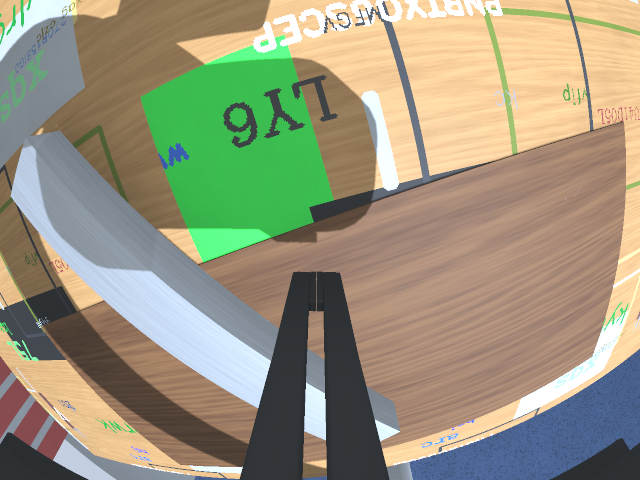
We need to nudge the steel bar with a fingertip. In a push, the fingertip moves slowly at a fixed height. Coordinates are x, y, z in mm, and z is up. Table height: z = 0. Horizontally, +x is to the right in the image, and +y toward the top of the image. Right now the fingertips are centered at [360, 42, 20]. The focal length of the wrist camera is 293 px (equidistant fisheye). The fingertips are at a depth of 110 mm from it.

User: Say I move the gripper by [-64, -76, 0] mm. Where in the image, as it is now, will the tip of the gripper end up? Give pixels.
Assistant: [203, 389]

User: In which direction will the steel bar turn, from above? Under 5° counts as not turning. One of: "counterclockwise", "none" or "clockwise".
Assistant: clockwise
